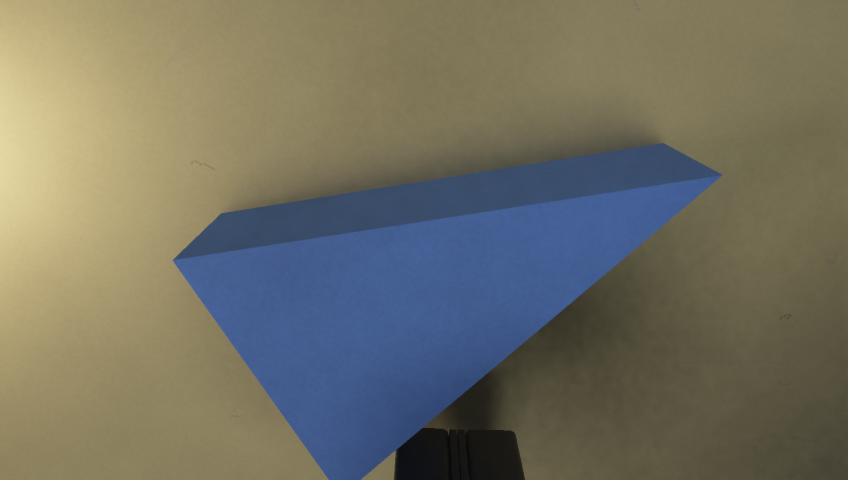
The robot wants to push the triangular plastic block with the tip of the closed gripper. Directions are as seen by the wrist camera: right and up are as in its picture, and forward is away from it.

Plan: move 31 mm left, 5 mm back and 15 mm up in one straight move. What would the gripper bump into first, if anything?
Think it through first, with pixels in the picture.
Path of the gripper's tip: (454, 461) to (321, 405)
Height above the table: 9 mm to 9 mm
After 7 mm, a finger hits the triangular plastic block at (364, 474).
Answer: The triangular plastic block
